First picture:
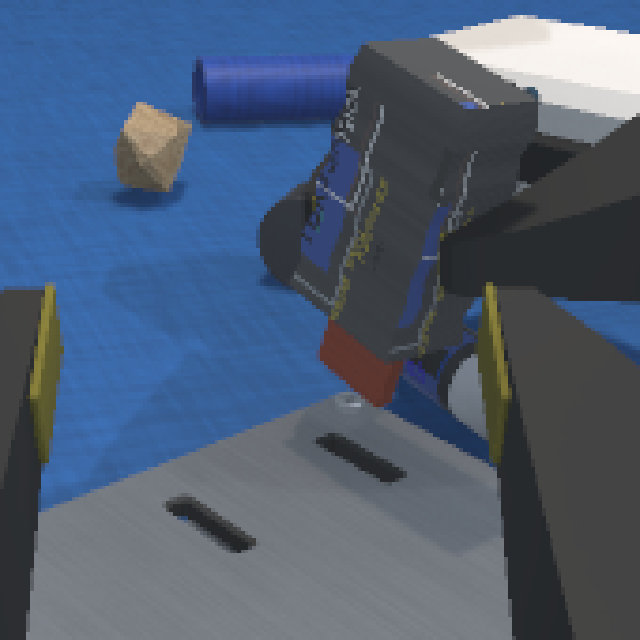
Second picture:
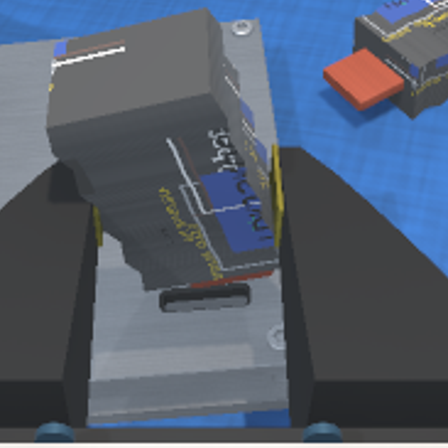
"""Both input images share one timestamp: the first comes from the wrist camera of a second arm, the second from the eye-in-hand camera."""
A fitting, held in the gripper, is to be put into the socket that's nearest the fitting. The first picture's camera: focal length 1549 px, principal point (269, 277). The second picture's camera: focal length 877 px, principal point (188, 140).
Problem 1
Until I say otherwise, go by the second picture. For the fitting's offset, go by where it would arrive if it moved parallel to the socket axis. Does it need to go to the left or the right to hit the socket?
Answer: left
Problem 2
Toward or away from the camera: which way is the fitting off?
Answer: Toward the camera
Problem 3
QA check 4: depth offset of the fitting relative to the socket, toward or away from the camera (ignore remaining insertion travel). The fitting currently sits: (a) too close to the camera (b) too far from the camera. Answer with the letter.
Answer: a
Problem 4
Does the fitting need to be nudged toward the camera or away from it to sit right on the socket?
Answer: Away from it
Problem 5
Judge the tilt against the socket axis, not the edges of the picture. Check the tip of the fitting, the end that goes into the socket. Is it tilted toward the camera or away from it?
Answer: Away from it
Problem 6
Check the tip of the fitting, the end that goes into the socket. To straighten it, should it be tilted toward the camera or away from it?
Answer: Toward the camera
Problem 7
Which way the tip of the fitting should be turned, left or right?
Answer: It should be turned to the left.
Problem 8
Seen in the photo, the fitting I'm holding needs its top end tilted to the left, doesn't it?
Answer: No
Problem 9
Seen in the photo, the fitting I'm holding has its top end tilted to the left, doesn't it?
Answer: Yes
